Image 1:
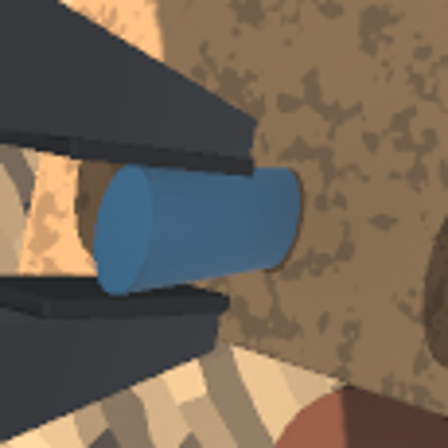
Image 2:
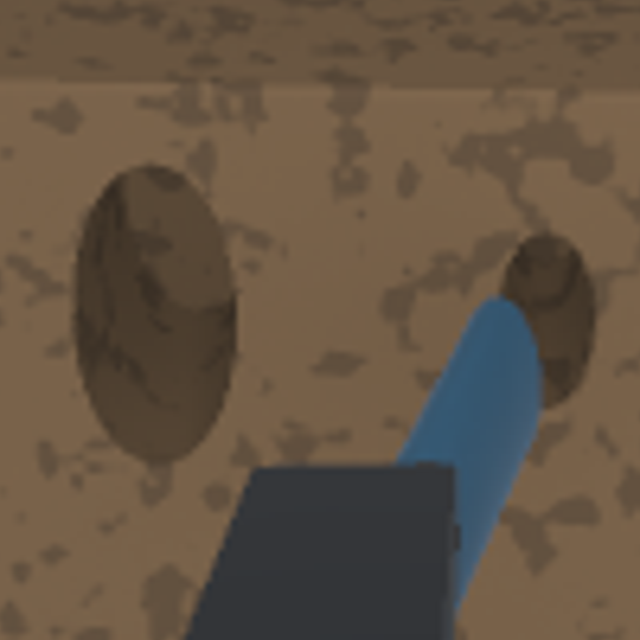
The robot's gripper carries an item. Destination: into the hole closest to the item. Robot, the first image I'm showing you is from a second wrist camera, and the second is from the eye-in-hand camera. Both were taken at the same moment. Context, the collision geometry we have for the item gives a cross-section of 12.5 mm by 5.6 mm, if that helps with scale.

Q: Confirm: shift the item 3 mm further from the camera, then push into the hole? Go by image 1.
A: No. Tilt the item's back end 2° toward the top of the picture and 13° further from the camera, pivoting on its tip. Turn it 2° clockwise, as seen from its back end. Then make that move, and guide it straight in.
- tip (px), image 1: (275, 217)
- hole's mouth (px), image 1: (277, 221)
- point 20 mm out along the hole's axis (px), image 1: (192, 216)
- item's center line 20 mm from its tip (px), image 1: (221, 222)
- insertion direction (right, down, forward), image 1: [0.57, -0.02, 0.82]
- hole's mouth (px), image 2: (545, 324)
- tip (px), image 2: (500, 381)
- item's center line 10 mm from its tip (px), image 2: (461, 462)
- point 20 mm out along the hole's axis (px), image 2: (543, 490)
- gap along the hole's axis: 6 mm
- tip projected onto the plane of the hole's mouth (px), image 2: (502, 336)
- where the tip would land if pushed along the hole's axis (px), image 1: (299, 219)
